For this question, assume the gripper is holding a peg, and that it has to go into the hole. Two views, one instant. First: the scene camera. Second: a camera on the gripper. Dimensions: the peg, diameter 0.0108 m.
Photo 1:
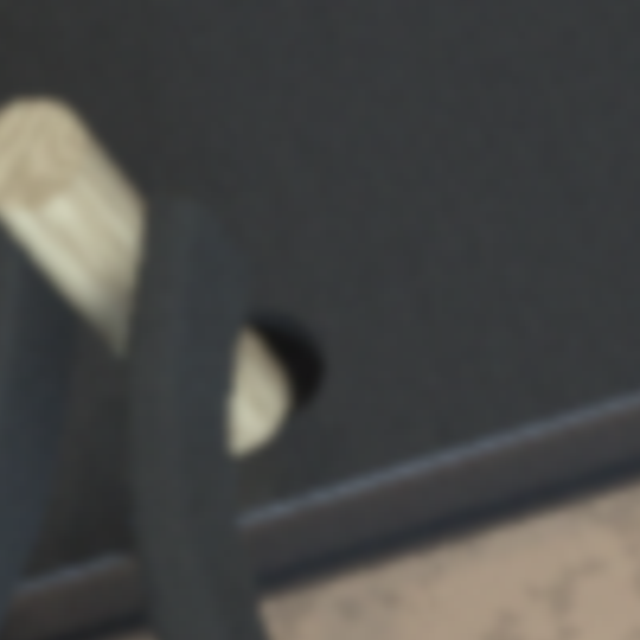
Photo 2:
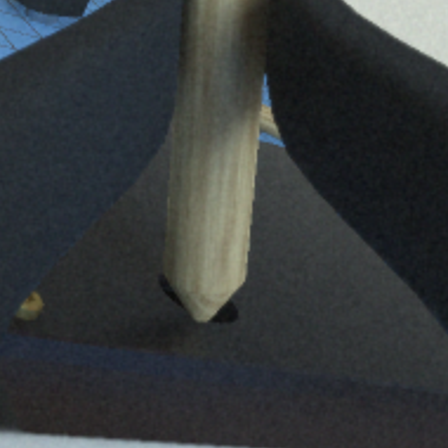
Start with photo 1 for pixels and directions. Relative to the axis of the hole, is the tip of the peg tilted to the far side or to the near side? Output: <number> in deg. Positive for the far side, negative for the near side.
+5
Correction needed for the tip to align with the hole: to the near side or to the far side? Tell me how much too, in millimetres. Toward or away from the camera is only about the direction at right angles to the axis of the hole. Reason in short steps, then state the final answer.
Photo 1: tip at (253, 425), hole at (263, 364)
Photo 2: tip at (201, 315), hole at (198, 296)
Let g be the gap along the axis, d the offset away from photo 1's camera, and s the offset to the right in photo 1
s ≈ -0.2 mm
In photo 1 it looks -6.0 mm out along the axis: 0.44 g + 0.9 d = -6.0
In photo 2 it looks -2.0 mm out along the axis: 0.92 g + 0.37 d + 0.09 s = -2.0
Solving: g = 0.7 mm, d = -7.0 mm
Answer: 7.0 mm to the far side
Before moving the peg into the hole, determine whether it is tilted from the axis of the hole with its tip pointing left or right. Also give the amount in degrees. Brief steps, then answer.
Tip at (253, 425)
50 mm back along its center line: (80, 219)
If it were straight, that would be at (285, 187)
The difference has a component of 198.7 px left
At about 10.98 px/mm, that's 198.7 / 10.98 = 18.1 mm
Its top leans asin(18.1 / 50) = 21° that way, so its tip points right
Answer: 21 degrees right
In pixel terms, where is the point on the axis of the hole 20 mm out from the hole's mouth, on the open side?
(275, 272)
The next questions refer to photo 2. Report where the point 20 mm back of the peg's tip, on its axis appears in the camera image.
(212, 177)
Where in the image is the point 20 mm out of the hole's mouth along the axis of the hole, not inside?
(262, 171)
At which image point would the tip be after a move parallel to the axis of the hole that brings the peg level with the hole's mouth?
(198, 319)
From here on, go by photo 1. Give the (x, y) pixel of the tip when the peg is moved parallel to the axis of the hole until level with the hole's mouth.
(253, 428)
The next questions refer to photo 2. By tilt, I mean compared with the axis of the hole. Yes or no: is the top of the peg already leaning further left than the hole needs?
yes
